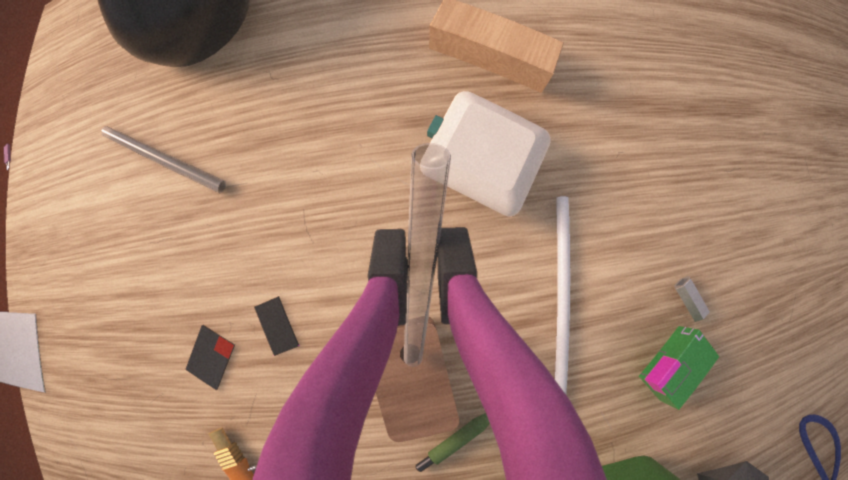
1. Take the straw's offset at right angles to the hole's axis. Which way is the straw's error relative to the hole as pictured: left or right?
Right

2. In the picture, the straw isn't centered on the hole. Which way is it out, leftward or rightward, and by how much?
Rightward, 1.4 mm

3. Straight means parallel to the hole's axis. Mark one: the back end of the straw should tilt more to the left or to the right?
left

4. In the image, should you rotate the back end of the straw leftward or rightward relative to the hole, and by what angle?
Leftward, 3°

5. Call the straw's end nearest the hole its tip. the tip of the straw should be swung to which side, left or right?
right

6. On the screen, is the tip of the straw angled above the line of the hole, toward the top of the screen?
No
